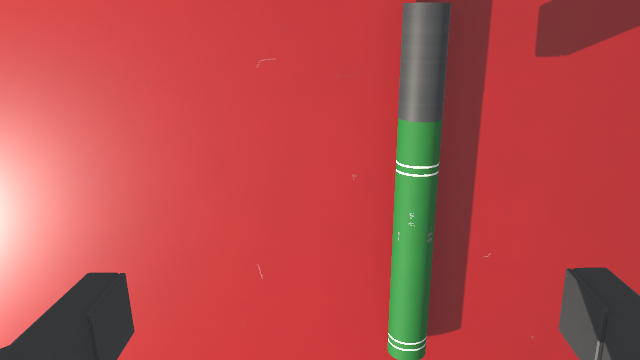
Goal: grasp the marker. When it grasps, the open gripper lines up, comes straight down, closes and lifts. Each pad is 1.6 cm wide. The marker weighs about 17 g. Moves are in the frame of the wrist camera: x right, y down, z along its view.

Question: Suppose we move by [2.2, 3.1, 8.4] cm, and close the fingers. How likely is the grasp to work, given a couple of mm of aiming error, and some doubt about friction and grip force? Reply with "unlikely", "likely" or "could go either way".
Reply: unlikely
